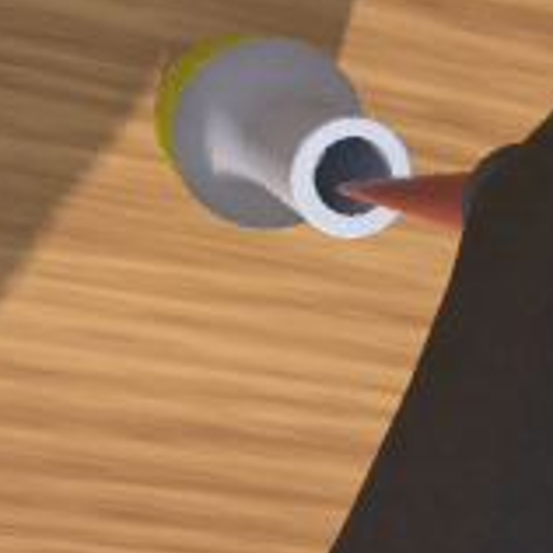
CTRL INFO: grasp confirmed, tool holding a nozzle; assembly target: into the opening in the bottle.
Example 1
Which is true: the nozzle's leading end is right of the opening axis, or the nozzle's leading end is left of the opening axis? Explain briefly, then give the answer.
Tip at [342, 187], opening at [352, 176]
Gap along the axis ≈ 6.1 mm
Pushed straight in, it lands at [334, 182]
Its miss has a component of 18.6 px left
Scale that way ≈ 8.13 px/mm
Offset = 18.6 / 8.13 = 2.3 mm
Final answer: Left
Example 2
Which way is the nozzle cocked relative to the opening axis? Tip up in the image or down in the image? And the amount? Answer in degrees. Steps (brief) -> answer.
Tip at [342, 187]
30 mm back along its center line: [431, 197]
If it were straight, that would be at [390, 214]
The difference has a component of 15.5 px up in the image
At about 9.78 px/mm, that's 15.5 / 9.78 = 1.6 mm
Its rear end leans asin(1.6 / 30) = 3° that way, so its tip points down in the image
Final answer: Down, 3 degrees
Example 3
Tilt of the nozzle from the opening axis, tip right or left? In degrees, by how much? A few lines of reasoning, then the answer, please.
Tip at [342, 187]
30 mm back along its center line: [431, 197]
If it were straight, that would be at [390, 214]
The difference has a component of 41.5 px right
At about 9.56 px/mm, that's 41.5 / 9.56 = 4.3 mm
Its rear end leans asin(4.3 / 30) = 8° that way, so its tip points left
Final answer: Left, 8 degrees
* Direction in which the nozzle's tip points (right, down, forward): [-0.42, 0.10, 0.90]
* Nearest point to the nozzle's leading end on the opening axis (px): [361, 180]
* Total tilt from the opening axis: 9 degrees
